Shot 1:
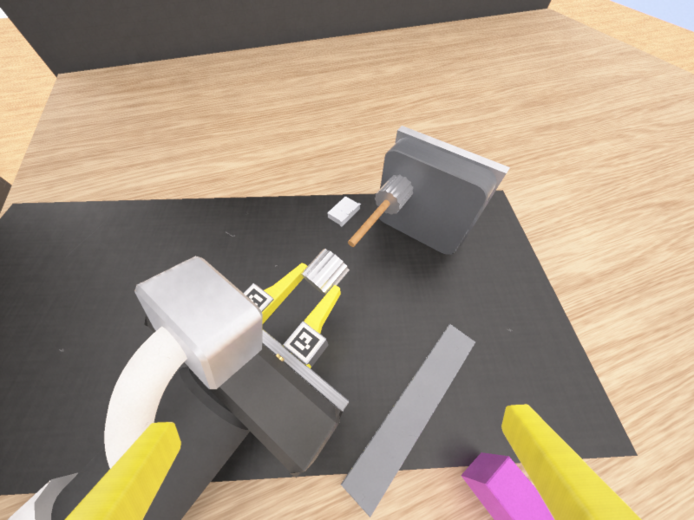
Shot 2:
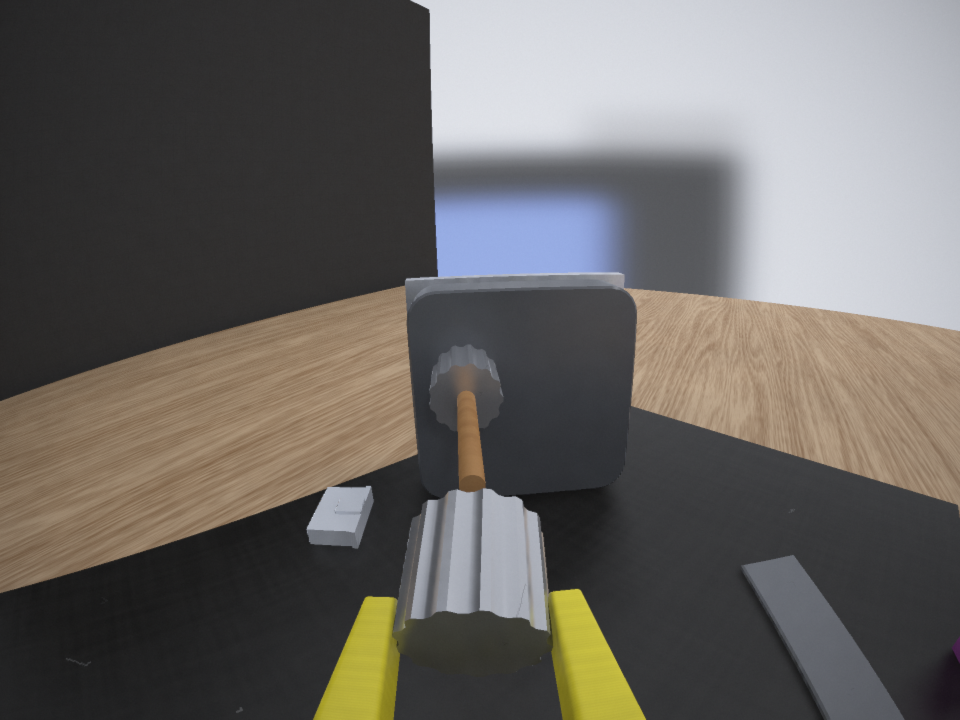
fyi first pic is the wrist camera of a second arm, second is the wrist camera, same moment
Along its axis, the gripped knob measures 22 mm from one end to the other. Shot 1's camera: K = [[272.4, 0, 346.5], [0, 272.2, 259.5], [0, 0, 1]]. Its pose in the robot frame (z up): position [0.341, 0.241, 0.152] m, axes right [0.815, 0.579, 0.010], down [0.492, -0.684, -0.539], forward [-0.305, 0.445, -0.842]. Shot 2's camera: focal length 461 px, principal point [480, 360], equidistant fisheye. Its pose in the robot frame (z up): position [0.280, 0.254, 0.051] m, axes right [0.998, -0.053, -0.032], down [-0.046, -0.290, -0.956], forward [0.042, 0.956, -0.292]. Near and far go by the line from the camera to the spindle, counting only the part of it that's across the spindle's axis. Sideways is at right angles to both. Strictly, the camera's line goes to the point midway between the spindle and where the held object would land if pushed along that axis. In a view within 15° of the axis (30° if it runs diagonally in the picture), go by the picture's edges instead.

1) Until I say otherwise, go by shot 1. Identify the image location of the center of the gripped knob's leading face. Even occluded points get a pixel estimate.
[336, 260]
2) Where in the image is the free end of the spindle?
[351, 243]
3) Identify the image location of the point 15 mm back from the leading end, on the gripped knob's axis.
[321, 277]
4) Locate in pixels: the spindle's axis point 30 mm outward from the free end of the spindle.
[324, 274]
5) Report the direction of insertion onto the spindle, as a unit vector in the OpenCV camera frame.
[0.58, -0.68, 0.44]
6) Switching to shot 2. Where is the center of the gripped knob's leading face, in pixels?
[476, 534]
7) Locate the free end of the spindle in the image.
[472, 486]
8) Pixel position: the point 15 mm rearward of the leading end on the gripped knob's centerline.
[473, 609]
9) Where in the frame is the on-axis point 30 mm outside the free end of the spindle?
[480, 591]
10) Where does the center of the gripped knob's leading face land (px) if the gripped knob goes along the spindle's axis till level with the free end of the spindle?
[472, 480]
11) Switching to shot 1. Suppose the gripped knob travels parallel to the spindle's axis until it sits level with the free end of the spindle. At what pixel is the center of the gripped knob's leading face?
[351, 242]
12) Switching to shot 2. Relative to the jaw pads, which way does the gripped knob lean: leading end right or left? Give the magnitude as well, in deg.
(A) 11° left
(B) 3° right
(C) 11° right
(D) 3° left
B
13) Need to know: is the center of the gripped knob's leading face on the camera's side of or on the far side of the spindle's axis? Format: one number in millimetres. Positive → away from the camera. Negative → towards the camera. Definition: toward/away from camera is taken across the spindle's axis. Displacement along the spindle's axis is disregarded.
-1
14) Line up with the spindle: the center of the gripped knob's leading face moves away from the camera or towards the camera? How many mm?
1 mm away
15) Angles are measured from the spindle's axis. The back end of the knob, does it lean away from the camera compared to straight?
Yes
